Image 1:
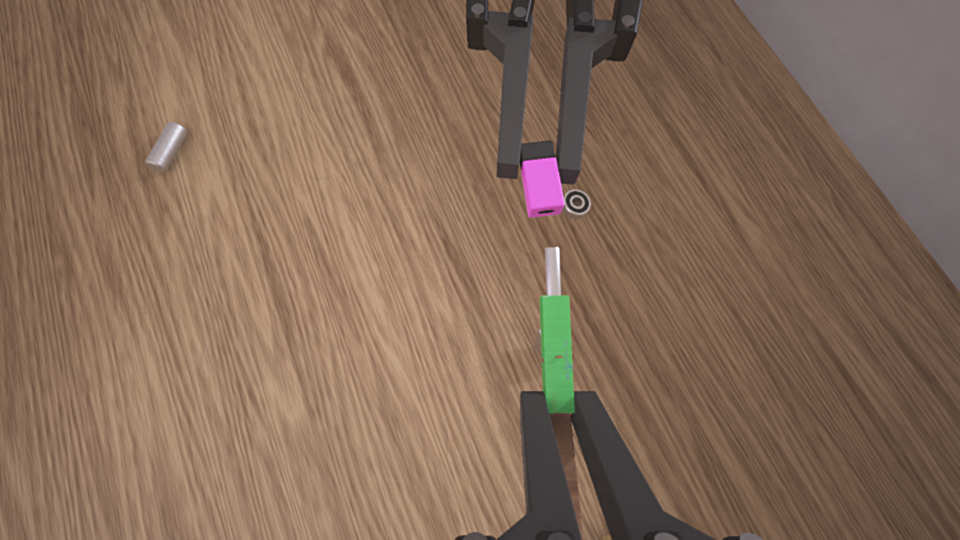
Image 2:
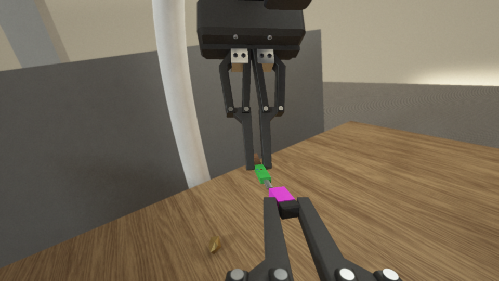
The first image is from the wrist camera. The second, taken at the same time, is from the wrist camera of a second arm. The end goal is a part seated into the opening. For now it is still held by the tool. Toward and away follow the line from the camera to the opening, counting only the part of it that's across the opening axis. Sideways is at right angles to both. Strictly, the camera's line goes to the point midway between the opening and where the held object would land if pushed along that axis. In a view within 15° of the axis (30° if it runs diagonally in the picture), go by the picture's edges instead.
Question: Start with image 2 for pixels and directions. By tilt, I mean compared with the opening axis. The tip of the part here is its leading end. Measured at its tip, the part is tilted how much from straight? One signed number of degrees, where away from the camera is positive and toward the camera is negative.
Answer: -8°
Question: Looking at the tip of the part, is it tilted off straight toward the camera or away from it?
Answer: Toward
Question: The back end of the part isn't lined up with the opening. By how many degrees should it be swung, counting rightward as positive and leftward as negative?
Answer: -3°
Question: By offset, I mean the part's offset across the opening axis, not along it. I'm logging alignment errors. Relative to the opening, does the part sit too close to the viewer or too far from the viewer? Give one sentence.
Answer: It sits too far from the viewer.
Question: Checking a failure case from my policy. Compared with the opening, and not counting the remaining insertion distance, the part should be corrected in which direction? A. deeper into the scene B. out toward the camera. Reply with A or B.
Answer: B
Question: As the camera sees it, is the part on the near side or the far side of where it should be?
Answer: the far side
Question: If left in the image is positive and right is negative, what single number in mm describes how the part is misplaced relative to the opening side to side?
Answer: +1.9 mm
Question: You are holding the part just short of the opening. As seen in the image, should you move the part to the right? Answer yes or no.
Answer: Yes
